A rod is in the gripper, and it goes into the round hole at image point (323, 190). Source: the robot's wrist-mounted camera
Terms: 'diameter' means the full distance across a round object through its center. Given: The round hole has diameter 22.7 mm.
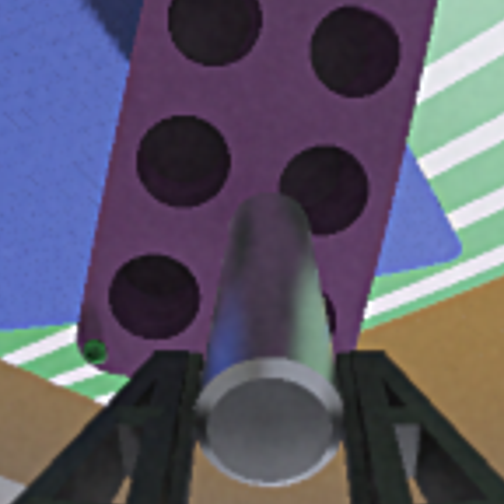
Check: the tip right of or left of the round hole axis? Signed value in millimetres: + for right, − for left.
-15
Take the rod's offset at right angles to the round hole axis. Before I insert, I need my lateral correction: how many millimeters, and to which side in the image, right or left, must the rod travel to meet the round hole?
15 mm, right
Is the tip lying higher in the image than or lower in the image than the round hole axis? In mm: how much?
6 mm lower
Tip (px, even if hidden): (269, 228)
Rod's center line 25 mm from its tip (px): (269, 261)
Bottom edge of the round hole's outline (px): (323, 235)
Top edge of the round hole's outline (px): (324, 145)
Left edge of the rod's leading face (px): (237, 228)
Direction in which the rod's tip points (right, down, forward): [0.00, -0.05, 1.00]
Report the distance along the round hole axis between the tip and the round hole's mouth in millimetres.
Hard to tell when looking along the axis: roughly 2 to 23 mm. A look from the side would settle it.
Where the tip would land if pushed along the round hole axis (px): (264, 218)
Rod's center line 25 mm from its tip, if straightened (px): (282, 257)
